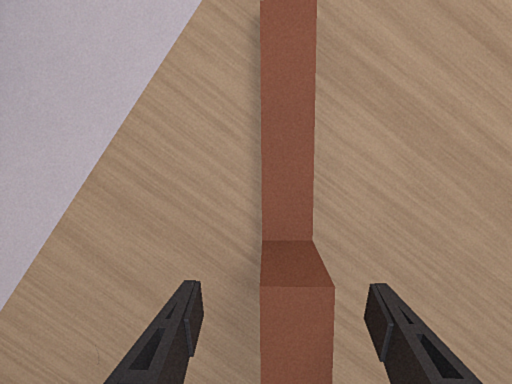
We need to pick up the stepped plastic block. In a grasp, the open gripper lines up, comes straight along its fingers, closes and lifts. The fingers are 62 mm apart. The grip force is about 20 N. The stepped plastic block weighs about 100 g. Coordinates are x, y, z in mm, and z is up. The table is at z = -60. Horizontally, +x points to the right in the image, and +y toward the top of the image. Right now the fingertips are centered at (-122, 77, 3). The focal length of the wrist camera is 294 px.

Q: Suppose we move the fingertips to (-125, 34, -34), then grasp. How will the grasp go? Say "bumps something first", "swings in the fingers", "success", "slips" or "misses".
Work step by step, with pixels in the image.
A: Open fingertips: (215, 337) and (333, 340)
Their height above the table: 26 mm
Way in: clear.
The fingers overlap it by 15 mm from their tips.
Width at the pads: 28 mm
Once gripped, the pads press on it head-on.
Weight: about 100 g
Center of mass: (289, 244)
The pads can hold that.
Answer: success
